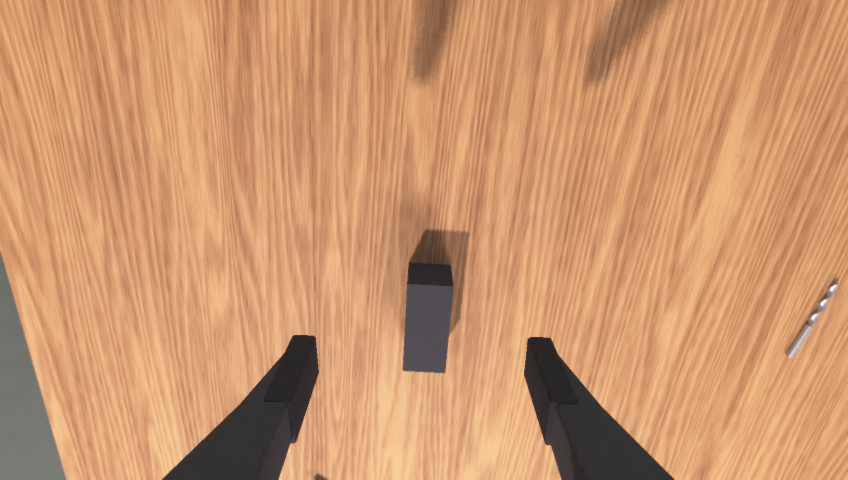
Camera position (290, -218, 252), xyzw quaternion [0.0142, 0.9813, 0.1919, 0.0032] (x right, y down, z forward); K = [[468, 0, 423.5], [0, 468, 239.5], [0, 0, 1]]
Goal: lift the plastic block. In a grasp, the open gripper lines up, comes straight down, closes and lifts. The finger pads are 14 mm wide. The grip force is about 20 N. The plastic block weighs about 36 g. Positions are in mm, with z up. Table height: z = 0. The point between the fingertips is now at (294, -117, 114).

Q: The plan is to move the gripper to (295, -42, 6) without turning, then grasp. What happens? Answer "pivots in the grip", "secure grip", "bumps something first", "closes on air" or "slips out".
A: secure grip

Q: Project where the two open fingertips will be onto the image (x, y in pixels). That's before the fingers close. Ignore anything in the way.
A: (364, 350) and (482, 351)
